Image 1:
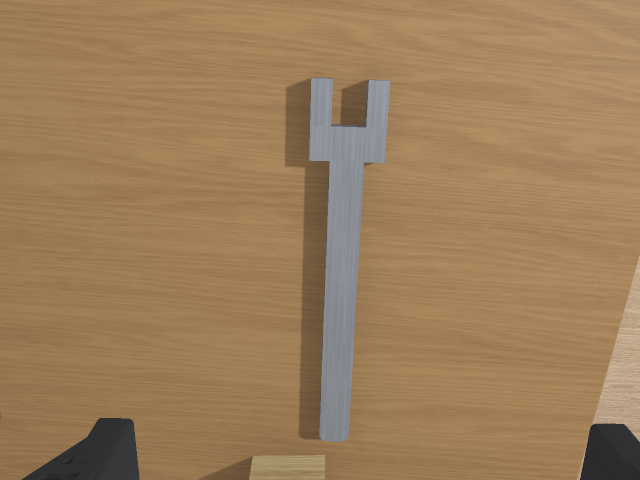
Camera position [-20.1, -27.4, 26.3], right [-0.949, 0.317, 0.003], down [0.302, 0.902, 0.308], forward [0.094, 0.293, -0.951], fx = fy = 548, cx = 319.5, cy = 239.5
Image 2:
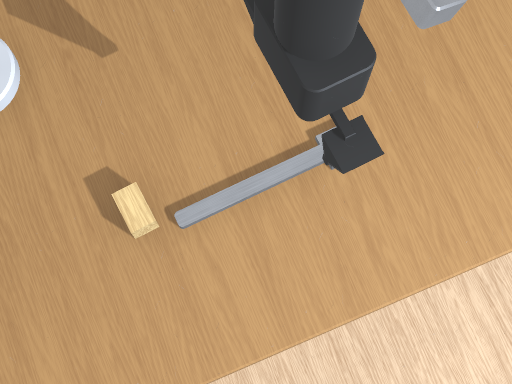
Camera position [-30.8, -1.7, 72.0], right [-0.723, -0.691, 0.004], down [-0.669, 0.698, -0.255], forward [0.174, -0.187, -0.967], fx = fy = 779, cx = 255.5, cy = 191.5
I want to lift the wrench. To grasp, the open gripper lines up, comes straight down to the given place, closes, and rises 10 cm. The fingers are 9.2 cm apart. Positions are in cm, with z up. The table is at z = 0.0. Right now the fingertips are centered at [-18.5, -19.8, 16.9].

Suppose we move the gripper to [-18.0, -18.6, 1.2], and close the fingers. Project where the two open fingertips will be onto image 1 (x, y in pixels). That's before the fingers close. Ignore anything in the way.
[238, 255] and [428, 257]

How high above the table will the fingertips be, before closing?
1.2 cm

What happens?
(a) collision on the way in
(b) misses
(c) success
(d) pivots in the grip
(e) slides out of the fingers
b
